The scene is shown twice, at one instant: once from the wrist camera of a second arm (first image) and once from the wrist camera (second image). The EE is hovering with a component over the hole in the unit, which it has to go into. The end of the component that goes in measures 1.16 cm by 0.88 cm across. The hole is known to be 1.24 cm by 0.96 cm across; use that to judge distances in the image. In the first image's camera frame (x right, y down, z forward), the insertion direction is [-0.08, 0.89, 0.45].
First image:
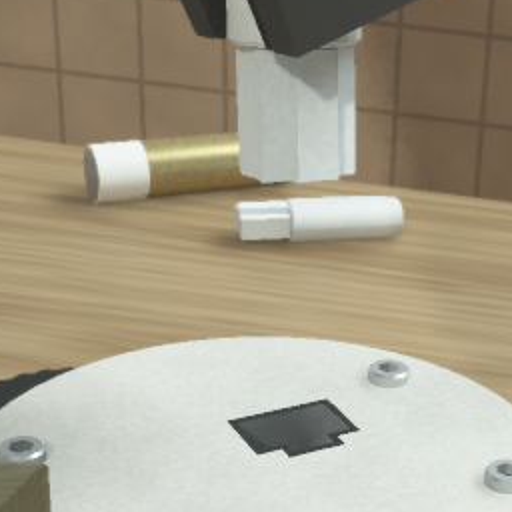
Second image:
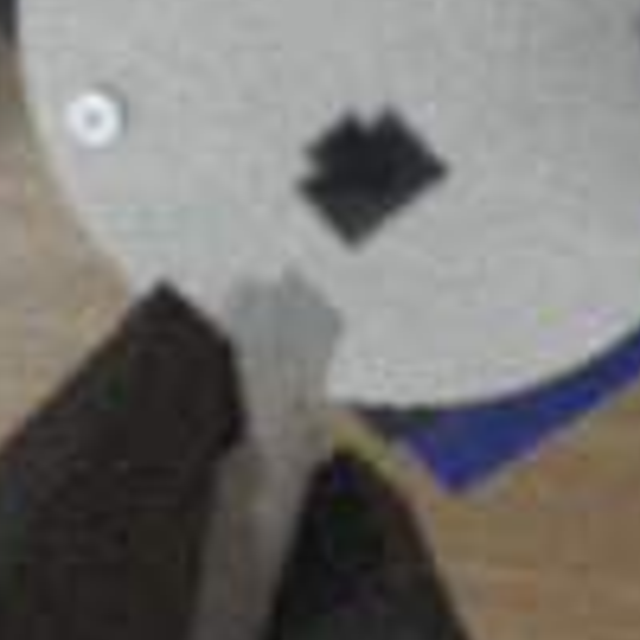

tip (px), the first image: (297, 174)
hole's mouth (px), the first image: (293, 425)
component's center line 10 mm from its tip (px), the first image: (295, 87)
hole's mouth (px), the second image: (370, 179)
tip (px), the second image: (274, 326)
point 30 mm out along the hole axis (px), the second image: (285, 308)
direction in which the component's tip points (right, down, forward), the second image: [0.26, -0.63, 0.74]
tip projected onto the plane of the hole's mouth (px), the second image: (371, 178)
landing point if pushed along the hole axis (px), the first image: (292, 426)
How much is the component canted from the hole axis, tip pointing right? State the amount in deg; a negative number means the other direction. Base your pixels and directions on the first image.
+2.2
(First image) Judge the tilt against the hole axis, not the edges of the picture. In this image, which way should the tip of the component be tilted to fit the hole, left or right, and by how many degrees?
Left, 2.2 degrees
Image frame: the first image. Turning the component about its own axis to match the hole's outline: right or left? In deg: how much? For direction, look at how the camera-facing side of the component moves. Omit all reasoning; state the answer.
0.0°
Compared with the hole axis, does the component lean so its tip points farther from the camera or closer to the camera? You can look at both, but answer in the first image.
closer
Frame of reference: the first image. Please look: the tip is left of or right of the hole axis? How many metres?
0.000 m
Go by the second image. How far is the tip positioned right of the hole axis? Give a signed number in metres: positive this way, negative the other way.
0.000
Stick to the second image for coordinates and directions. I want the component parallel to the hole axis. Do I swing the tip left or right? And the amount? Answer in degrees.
5.1° right
